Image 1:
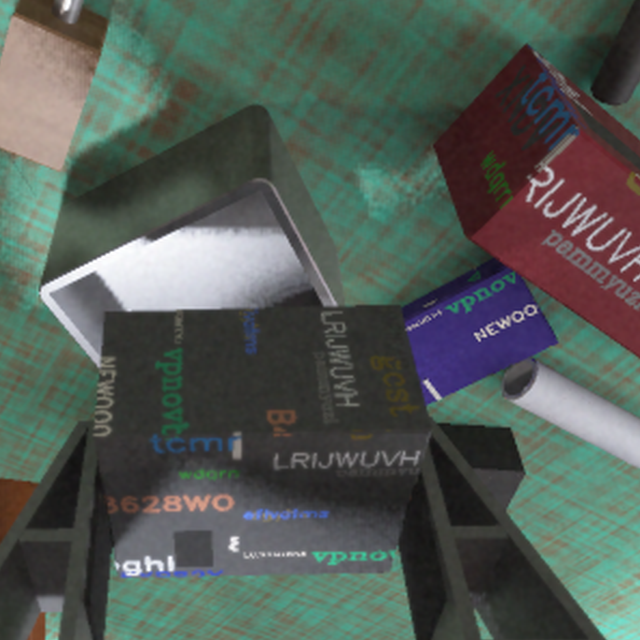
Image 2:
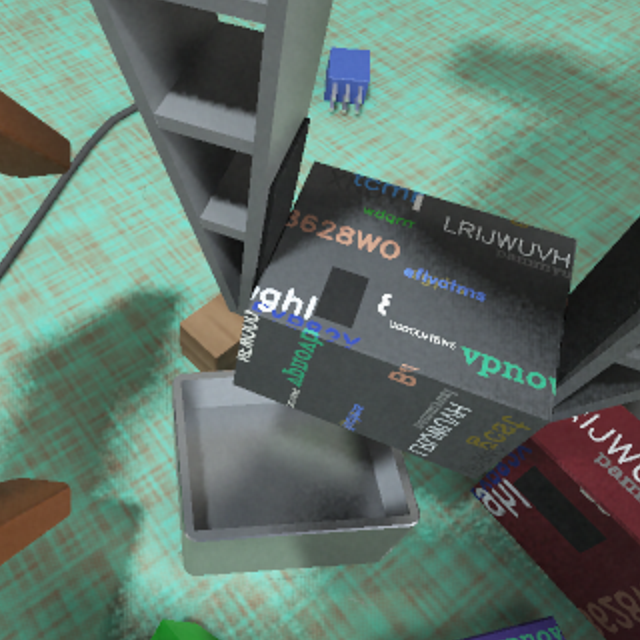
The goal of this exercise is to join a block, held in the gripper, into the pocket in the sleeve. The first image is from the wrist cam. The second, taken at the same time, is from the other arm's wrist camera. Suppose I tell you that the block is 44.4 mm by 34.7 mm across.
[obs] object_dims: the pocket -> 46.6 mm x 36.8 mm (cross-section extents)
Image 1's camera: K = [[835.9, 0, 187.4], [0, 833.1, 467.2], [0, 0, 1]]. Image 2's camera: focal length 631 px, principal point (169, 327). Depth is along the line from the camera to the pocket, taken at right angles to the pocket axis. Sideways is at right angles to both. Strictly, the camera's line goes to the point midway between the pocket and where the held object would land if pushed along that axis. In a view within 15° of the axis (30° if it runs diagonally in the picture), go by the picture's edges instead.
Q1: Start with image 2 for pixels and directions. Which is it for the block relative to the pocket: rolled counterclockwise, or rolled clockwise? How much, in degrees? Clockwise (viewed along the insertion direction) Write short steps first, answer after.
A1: Across its leading end, its midline runs from (265, 314) to (489, 395)
Matched to the pocket, that would run from (260, 360) to (484, 346)
So it's rolled about 28° clockwise
Final answer: clockwise, 28 deg

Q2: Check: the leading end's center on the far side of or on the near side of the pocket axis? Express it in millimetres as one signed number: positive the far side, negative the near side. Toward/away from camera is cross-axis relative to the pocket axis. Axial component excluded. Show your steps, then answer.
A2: Image 2: leading end at (373, 353), pocket at (287, 443)
Image 1: leading end at (248, 387), pocket at (196, 314)
Let g be the gap along the axis, d the offset away from image 2's camera, and s the offset to the right in image 2
s ≈ 9.4 mm
In image 2 it looks 21.6 mm out along the axis: 0.44 g + 0.9 d - 0.06 s = 21.6
In image 1 it looks 11.7 mm out along the axis: 0.6 g - 0.8 d - 0.01 s = 11.7
Solving: g = 31.8 mm, d = 9.1 mm
Final answer: +9.1

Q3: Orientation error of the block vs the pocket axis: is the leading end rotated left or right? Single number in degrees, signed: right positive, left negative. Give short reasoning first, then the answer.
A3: Leading end at (373, 353)
20 mm back along its center line: (405, 294)
If it were straight, that would be at (402, 288)
The difference has a component of 4.5 px right
At about 6.35 px/mm, that's 4.5 / 6.35 = 0.7 mm
Its back end leans asin(0.7 / 20) = 2° that way, so its leading end points left
Final answer: -2

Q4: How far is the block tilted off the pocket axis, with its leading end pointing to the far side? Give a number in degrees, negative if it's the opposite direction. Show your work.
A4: If it were straight, the block would be seen about 36° from end-on
It's seen about 33° from end-on
Its back end leans 36 - 33 = 3° to the near side, so its leading end points to the far side
Final answer: +3

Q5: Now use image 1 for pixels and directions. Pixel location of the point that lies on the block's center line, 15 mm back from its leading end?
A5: (253, 455)

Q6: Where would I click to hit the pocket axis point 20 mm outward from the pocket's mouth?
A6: (193, 380)

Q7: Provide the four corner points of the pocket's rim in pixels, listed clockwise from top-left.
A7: (48, 293), (260, 189), (339, 335), (145, 412)

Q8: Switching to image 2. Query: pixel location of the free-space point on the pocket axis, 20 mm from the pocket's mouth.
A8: (301, 402)

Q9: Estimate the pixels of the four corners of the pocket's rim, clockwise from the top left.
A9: (180, 380), (368, 368), (410, 515), (194, 530)

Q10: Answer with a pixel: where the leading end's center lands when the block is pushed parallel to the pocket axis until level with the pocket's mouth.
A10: (339, 426)

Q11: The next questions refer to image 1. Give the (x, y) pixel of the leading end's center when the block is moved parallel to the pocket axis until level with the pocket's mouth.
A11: (245, 277)

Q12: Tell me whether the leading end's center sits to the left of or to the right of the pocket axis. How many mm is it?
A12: right, 9.6 mm

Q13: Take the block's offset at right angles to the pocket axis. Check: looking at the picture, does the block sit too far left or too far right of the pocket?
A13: Too far right
